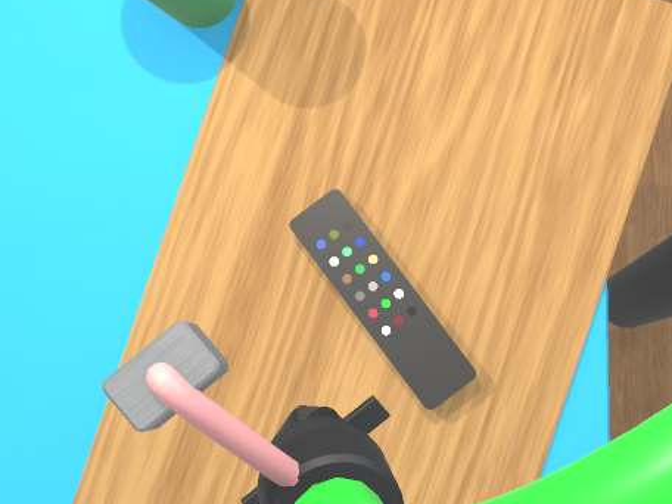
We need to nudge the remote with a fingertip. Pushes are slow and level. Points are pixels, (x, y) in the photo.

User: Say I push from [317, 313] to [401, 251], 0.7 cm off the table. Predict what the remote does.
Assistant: It slides, and turns clockwise by about 35° (seen from above).
